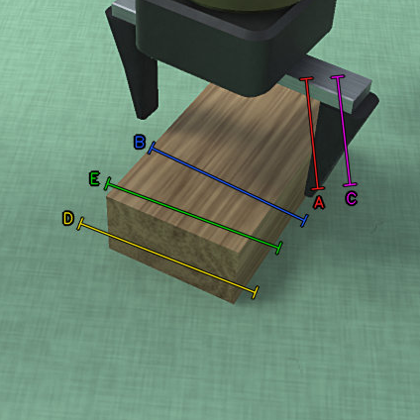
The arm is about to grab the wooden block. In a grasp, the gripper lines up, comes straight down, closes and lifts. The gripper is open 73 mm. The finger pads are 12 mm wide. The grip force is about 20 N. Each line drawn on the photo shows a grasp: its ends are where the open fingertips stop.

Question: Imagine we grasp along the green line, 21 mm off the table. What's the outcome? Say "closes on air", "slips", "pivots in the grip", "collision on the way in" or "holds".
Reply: holds
